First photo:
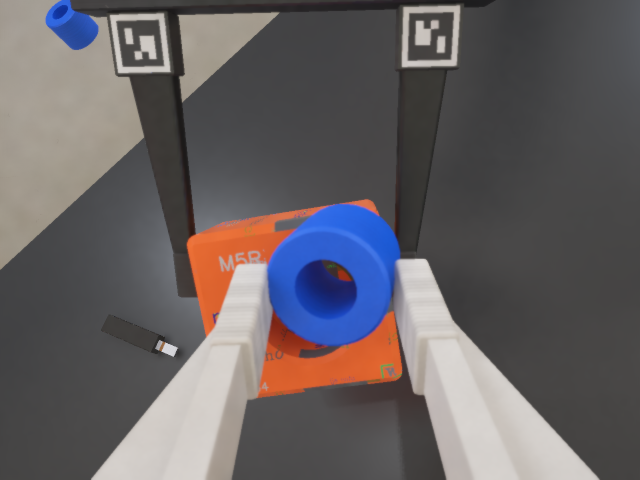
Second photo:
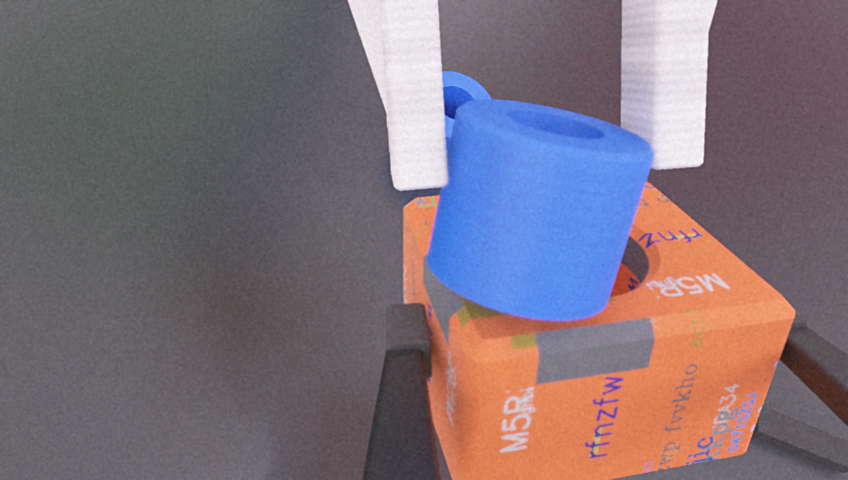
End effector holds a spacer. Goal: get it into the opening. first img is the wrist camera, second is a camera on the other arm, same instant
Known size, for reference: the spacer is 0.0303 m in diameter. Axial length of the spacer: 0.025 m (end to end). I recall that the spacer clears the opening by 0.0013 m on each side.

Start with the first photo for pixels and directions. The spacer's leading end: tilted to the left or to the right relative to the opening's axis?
right
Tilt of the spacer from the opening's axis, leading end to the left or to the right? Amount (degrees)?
right, 10°
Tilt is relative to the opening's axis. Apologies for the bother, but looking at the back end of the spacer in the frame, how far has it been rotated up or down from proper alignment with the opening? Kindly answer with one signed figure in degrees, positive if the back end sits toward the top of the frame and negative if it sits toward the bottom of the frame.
-7°
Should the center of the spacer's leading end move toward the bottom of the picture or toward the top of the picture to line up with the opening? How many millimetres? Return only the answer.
down, 18 mm
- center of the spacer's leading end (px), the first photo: (346, 256)
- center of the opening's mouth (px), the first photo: (305, 309)
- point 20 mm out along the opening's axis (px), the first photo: (297, 332)
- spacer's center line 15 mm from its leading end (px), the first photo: (335, 274)
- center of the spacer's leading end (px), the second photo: (517, 273)
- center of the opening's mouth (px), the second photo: (562, 244)
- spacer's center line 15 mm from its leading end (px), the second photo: (539, 188)
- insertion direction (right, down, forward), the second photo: [-0.01, 0.86, 0.51]
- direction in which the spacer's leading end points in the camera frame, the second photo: [-0.18, 0.91, 0.38]
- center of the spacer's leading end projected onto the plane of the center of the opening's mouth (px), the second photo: (514, 299)
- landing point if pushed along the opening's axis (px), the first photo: (346, 252)
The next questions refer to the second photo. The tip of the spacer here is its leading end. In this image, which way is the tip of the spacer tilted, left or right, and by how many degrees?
Left, 8 degrees
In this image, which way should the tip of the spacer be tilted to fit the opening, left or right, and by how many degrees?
Right, 8 degrees
